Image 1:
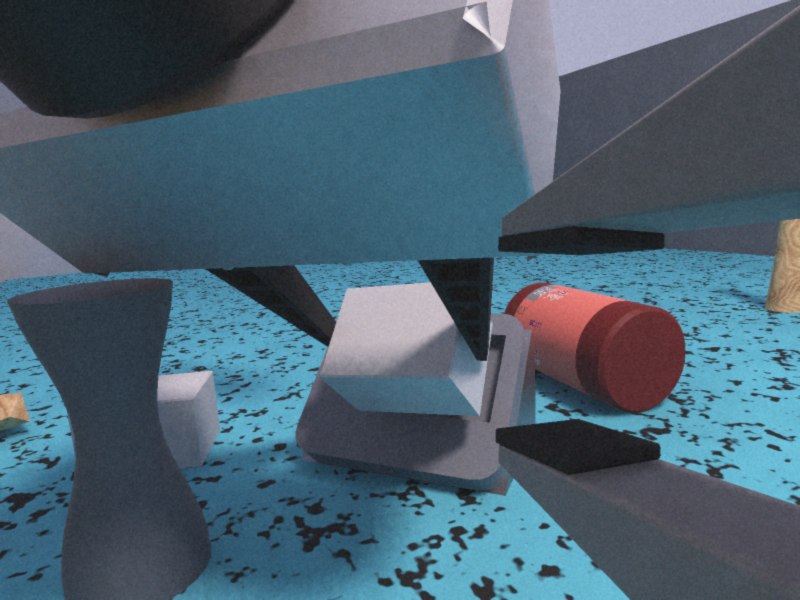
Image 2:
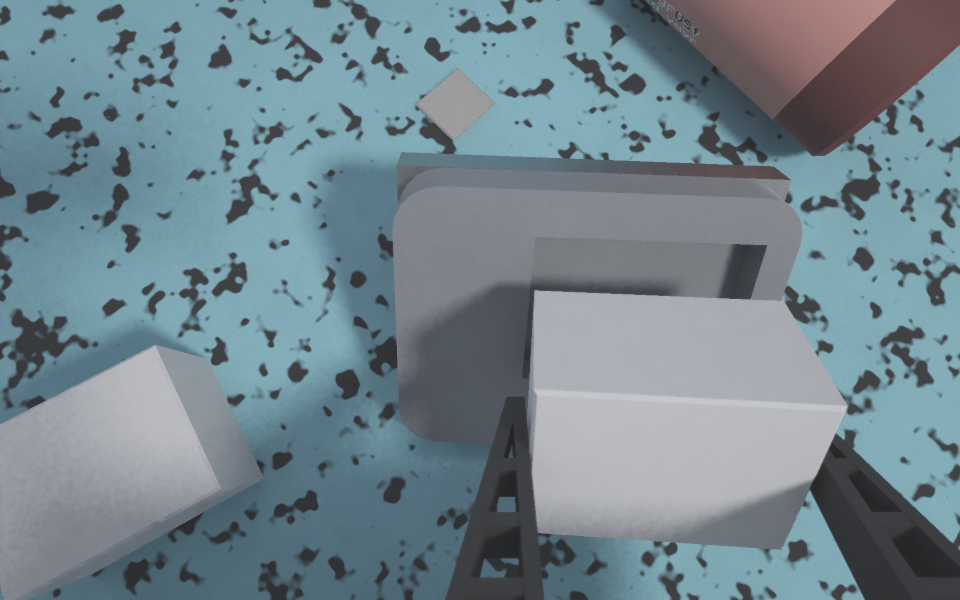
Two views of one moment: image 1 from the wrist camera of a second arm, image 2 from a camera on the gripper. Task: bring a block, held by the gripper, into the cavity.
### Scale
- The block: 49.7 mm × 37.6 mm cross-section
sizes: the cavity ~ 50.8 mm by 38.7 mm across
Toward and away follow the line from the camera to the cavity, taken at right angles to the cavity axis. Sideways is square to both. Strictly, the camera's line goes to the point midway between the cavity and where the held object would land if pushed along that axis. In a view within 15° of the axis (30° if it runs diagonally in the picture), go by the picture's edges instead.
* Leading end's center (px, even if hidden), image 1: (425, 368)
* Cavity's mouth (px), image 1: (437, 371)
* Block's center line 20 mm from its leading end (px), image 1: (405, 343)
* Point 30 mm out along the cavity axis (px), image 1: (416, 332)
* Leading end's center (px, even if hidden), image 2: (643, 365)
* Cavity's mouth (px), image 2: (636, 316)
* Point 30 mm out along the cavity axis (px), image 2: (671, 400)
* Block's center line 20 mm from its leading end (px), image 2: (658, 431)
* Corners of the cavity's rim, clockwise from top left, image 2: (535, 237), (767, 245), (723, 384), (521, 378)
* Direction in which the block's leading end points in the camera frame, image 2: [0.08, -0.55, 0.83]
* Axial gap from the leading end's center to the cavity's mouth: 12.0 mm
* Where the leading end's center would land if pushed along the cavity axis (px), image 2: (631, 334)
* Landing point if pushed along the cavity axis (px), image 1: (434, 382)

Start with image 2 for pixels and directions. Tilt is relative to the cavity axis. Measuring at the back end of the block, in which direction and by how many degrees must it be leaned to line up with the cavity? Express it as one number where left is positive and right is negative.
-6°

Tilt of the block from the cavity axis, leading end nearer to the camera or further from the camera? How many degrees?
0 deg

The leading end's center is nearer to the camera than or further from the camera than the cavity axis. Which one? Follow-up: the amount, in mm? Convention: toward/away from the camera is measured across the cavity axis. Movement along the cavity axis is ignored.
4.5 mm further

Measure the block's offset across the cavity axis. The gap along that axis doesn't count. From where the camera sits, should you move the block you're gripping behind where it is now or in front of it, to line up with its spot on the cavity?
In front

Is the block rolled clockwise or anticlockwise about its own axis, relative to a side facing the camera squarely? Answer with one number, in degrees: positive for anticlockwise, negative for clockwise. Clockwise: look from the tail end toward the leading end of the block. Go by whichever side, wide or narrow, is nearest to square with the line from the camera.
-18

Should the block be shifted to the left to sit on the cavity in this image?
No

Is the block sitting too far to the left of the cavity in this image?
Yes

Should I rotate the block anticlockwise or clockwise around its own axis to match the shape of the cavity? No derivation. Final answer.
Clockwise

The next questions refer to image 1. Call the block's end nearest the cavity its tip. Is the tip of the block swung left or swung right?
It's swung right.

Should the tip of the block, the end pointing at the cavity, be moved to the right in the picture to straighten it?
No

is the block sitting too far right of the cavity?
no

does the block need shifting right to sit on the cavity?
yes
